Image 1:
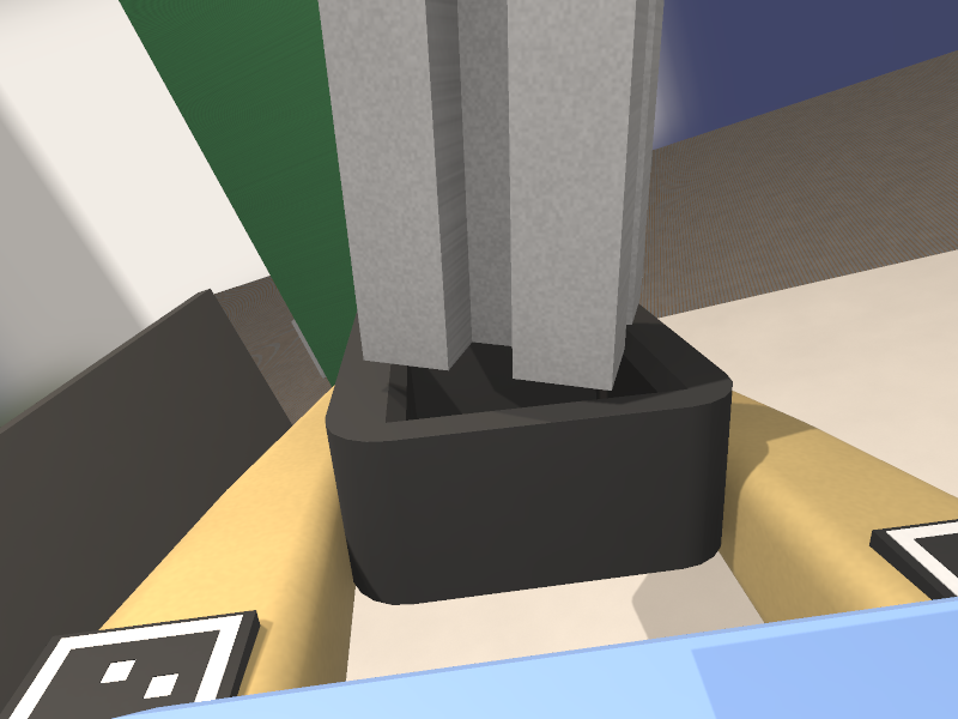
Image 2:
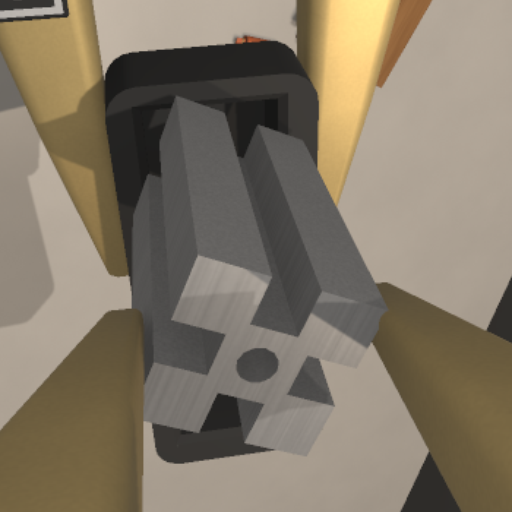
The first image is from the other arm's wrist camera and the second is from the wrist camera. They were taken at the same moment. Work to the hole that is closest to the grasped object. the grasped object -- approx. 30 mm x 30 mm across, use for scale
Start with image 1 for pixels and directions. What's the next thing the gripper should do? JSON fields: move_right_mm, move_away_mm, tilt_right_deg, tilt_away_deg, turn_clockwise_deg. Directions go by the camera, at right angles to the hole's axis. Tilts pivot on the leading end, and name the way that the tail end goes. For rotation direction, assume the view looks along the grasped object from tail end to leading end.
{"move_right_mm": -0.1, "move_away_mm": -0.1, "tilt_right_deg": -2, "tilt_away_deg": 5, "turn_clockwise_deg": -25}

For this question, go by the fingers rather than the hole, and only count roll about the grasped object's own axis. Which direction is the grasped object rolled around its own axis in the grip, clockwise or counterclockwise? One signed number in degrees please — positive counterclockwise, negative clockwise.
-25

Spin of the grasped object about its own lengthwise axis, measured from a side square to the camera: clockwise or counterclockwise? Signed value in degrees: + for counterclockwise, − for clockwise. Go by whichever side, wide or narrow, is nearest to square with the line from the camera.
-16
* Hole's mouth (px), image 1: (516, 353)
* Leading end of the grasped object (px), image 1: (515, 325)
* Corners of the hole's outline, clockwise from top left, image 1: (406, 330), (595, 311), (665, 384), (403, 413)
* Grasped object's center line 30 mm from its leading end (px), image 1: (512, 83)
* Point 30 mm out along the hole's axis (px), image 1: (502, 120)
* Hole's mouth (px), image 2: (215, 170)
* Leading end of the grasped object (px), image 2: (216, 178)
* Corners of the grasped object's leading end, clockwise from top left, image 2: (176, 95), (302, 140), (252, 252), (132, 216)
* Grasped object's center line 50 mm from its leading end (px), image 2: (242, 294)
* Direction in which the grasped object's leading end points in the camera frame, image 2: [-0.13, -0.52, 0.84]
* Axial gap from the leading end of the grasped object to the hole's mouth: 4.0 mm
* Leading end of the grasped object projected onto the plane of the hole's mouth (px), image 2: (214, 170)
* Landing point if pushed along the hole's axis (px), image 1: (517, 353)

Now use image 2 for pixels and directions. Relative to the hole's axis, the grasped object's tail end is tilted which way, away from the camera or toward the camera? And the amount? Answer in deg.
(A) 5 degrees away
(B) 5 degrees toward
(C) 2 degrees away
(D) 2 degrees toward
B
